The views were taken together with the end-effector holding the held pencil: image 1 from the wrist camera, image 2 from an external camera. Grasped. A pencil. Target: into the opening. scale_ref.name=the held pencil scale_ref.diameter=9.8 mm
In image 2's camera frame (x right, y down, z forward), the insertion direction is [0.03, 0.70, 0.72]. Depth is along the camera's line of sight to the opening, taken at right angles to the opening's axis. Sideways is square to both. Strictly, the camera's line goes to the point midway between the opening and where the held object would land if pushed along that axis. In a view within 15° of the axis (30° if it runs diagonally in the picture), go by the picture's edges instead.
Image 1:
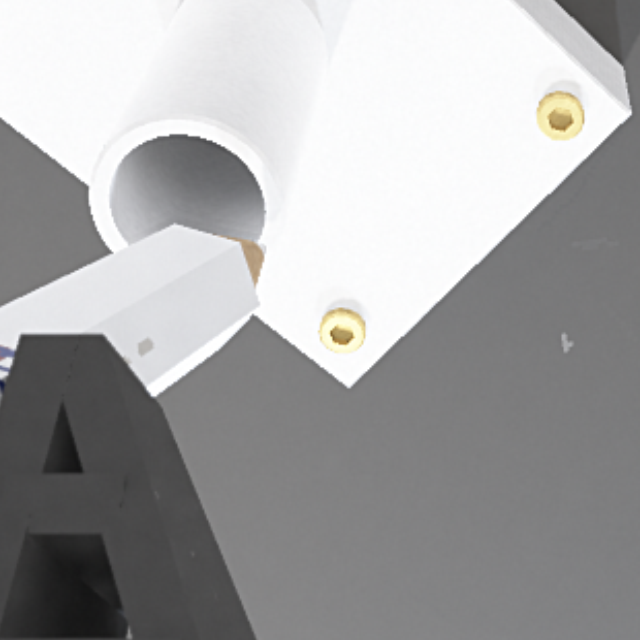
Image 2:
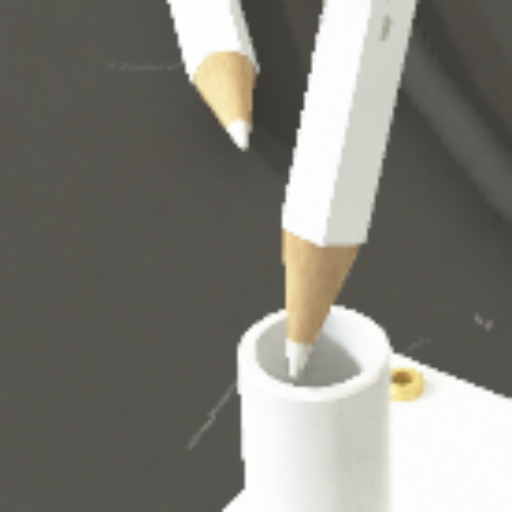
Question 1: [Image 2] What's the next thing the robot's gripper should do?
Tilt the pencil's tail end 12.2° left and 10.2° closer to the camera, pivoting on its leading end. Move the pencil 2.2 mm right and 6.2 mm farther from the camera. Then push it straight in.
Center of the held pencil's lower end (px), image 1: [260, 248]
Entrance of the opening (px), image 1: [187, 206]
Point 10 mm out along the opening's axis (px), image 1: [168, 254]
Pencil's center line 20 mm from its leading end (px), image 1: [185, 294]
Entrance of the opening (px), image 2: [314, 349]
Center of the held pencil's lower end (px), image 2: [294, 374]
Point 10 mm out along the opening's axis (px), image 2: [311, 272]
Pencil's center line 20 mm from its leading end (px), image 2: [329, 200]
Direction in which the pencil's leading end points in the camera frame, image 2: [-0.18, 0.80, 0.57]
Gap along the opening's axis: 1.8 mm
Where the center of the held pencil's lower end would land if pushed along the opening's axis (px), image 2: [294, 388]
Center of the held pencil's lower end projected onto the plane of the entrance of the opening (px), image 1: [263, 240]
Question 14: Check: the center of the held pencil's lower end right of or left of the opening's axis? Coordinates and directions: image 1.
Right
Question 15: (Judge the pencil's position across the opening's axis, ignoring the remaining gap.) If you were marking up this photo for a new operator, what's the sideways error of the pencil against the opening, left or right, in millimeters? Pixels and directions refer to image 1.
Right, 6.6 mm
